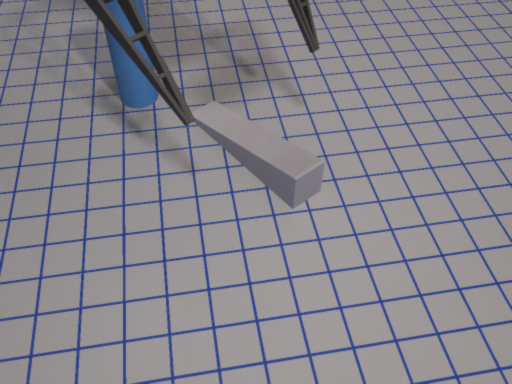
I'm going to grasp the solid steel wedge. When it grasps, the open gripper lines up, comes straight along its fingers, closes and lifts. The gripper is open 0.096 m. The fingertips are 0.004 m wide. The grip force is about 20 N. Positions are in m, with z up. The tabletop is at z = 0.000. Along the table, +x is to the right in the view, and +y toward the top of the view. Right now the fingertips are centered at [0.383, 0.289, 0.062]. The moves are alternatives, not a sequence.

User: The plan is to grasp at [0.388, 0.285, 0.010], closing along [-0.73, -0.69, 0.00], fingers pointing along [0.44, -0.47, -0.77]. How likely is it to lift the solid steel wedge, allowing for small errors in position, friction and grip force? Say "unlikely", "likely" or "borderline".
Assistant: likely

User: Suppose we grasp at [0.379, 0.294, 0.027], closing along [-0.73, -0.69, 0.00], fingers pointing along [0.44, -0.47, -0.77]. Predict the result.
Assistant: The fingers miss it, and close on air.

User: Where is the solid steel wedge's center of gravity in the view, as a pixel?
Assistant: [264, 153]

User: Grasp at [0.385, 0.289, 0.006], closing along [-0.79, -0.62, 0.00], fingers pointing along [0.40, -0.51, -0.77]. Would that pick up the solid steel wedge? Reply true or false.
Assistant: true

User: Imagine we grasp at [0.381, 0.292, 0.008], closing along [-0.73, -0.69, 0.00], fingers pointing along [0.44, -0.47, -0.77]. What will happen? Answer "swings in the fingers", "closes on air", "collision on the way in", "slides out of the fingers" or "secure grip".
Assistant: secure grip

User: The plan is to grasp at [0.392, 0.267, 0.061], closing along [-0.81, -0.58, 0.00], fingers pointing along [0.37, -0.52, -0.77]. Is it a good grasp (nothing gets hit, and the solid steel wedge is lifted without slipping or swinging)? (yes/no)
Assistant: no

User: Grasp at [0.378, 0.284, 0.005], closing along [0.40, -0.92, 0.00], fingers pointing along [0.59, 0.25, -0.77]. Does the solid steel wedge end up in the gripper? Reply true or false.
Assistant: false

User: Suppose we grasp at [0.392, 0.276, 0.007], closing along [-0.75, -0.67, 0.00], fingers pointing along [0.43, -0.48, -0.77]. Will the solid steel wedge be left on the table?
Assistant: No.

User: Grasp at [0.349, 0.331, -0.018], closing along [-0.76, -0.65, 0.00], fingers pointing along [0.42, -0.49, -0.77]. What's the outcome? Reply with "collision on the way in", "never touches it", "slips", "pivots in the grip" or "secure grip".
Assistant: collision on the way in

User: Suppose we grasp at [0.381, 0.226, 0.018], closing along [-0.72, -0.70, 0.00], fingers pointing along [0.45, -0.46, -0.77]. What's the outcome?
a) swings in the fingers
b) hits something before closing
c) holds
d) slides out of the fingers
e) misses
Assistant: b
